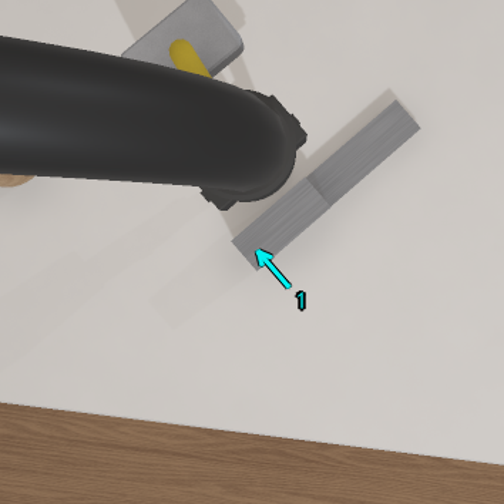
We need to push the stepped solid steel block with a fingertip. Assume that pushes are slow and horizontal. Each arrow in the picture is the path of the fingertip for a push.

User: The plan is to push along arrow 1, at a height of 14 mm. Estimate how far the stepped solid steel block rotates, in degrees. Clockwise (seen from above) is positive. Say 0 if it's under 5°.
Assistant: 12
